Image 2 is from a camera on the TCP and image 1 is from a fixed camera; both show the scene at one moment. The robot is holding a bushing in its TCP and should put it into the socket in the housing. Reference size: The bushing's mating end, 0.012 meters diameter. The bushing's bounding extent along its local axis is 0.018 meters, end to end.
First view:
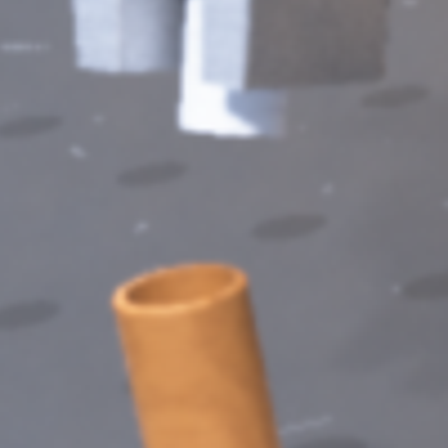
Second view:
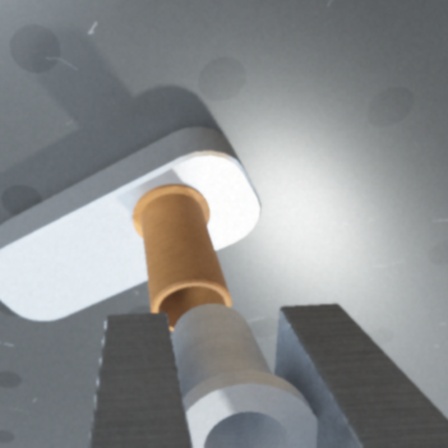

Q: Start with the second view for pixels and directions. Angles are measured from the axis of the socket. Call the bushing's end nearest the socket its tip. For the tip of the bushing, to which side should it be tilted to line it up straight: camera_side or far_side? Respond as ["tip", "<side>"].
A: ["tip", "camera_side"]
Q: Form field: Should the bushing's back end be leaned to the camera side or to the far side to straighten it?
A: The back end should be leaned 20° to the far side.
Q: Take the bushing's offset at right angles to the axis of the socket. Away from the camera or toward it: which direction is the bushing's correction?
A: Away from the camera.
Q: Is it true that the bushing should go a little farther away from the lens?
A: Yes
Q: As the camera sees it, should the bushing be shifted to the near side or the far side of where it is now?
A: the far side
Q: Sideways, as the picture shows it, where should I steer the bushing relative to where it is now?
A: Further left
